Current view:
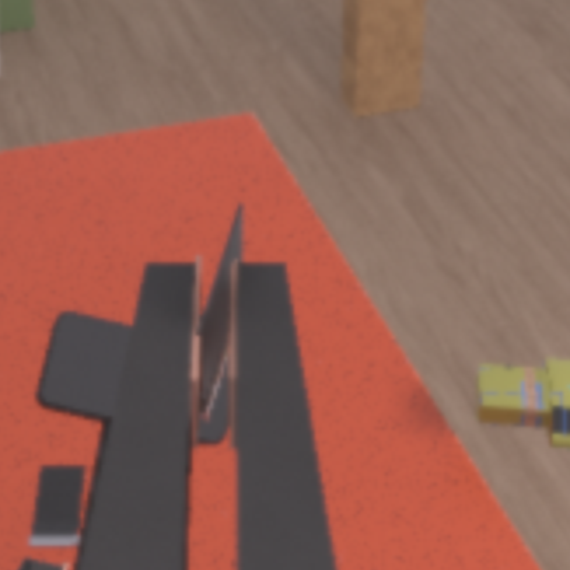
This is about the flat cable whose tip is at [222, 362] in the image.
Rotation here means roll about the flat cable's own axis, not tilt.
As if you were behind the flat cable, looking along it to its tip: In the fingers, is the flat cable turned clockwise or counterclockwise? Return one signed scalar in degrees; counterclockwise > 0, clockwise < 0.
-18
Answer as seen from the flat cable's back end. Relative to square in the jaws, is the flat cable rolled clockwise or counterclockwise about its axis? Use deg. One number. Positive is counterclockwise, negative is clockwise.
-18
